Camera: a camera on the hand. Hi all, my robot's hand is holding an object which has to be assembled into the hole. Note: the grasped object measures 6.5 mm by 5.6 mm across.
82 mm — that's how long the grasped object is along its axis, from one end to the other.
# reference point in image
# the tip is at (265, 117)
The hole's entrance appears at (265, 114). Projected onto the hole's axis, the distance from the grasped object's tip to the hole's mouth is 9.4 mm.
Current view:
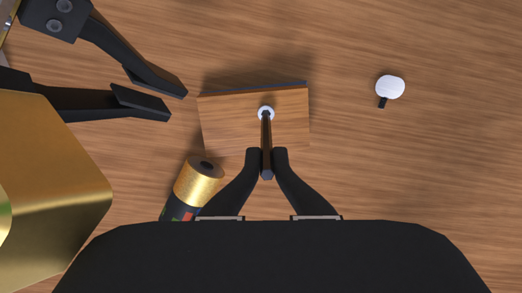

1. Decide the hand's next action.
It's lined up and straight, so guide it straight in.
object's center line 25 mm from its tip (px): (266, 130)
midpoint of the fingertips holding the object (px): (266, 150)
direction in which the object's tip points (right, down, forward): [0.01, -0.39, 0.92]
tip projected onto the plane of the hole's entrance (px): (265, 113)
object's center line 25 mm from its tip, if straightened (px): (265, 130)
